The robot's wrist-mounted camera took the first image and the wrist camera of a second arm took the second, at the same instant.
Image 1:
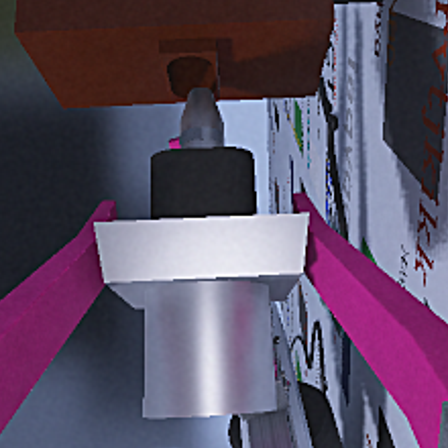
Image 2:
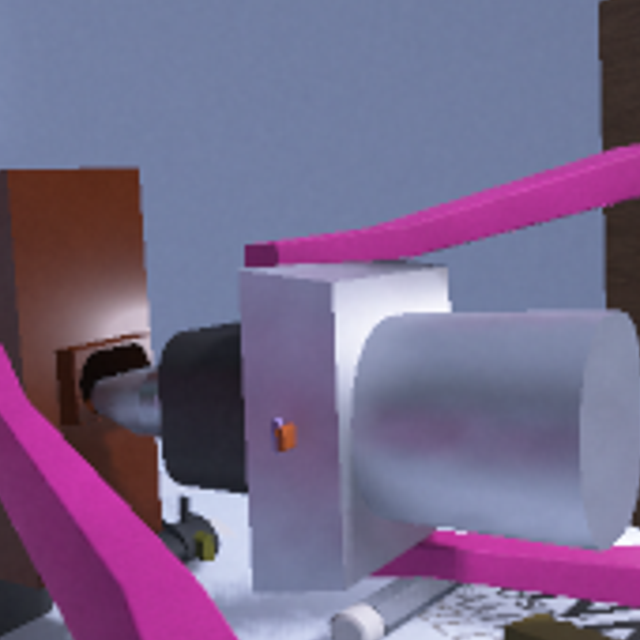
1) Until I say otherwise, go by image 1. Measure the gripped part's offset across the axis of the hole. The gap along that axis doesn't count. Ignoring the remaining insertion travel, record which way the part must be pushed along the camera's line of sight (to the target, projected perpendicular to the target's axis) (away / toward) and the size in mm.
Toward, 6.7 mm
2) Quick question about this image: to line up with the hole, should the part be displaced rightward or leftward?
It should be displaced leftward.
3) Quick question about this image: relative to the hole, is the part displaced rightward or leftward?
It's displaced rightward.
